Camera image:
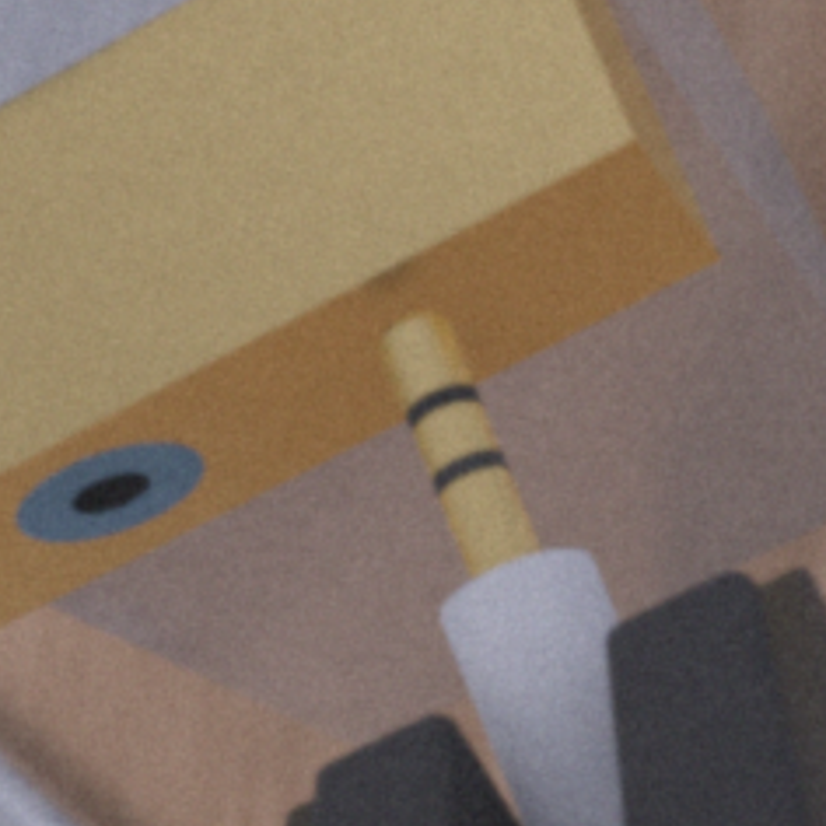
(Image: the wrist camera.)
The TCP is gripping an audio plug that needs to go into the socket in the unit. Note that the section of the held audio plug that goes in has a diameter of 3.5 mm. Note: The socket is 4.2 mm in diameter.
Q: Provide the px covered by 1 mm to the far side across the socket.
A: 8.4

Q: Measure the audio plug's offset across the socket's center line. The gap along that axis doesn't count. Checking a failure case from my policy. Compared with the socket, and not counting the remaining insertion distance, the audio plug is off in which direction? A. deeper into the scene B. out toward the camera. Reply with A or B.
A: B

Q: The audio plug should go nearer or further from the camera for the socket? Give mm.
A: Further, 9.1 mm.

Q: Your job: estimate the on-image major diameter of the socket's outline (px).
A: 84

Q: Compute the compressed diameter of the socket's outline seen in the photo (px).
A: 35

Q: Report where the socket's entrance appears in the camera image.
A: (110, 493)

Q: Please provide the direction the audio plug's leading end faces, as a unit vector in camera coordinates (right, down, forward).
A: [-0.35, -0.89, 0.28]

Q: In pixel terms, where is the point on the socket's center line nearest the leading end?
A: (120, 518)

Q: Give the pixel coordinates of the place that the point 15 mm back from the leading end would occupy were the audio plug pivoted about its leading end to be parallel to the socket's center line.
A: (522, 606)

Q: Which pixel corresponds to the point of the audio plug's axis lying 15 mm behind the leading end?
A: (524, 607)

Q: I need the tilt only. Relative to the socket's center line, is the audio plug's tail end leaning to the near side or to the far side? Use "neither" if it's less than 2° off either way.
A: neither

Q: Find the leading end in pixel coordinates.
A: (409, 326)

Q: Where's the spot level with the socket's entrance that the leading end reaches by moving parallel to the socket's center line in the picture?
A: (398, 299)

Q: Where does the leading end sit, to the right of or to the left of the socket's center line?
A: Right

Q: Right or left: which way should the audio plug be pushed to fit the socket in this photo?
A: It should be pushed to the left.

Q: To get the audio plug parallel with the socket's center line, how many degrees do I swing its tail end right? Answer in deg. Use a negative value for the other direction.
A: 0
